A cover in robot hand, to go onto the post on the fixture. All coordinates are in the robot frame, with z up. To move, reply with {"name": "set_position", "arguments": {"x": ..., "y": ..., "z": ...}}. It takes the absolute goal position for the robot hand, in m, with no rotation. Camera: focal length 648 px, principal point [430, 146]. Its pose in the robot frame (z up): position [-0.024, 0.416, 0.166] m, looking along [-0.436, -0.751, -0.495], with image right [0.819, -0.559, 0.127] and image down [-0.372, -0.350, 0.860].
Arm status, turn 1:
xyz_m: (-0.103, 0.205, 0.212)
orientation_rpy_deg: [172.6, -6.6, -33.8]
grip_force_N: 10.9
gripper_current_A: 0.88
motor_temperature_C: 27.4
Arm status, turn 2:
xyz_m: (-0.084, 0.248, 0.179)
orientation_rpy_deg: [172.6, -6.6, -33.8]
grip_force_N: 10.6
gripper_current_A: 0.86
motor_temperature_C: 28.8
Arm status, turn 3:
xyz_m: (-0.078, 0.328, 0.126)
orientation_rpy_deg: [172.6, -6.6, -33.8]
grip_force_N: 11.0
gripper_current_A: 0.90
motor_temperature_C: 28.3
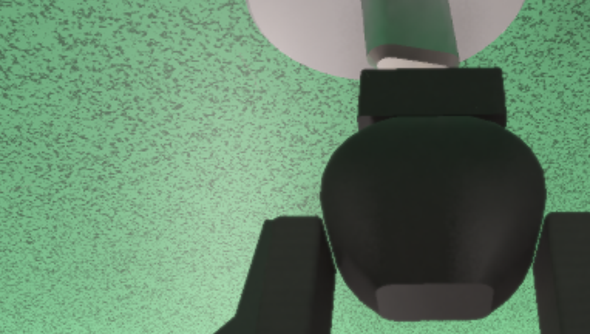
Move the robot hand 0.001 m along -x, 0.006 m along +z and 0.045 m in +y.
{"name": "set_position", "arguments": {"x": -0.079, "y": 0.373, "z": 0.132}}
